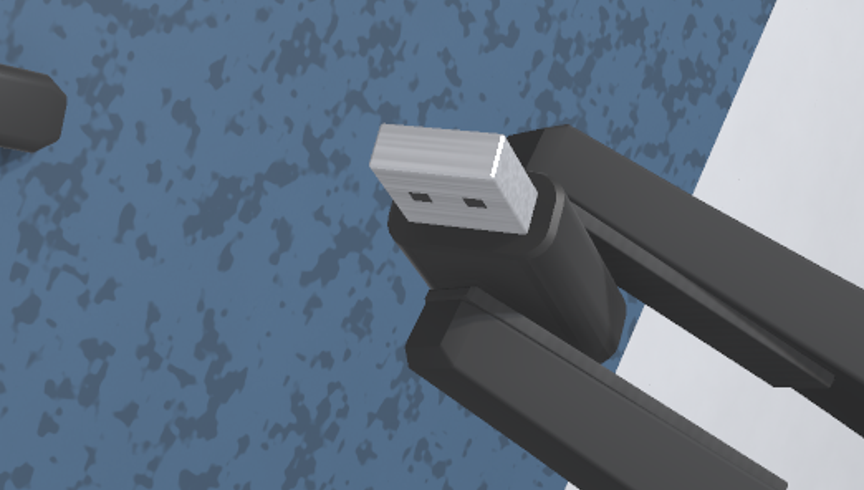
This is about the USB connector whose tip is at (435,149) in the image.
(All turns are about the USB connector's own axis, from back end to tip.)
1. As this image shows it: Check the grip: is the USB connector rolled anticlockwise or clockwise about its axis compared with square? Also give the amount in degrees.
anticlockwise, 11°
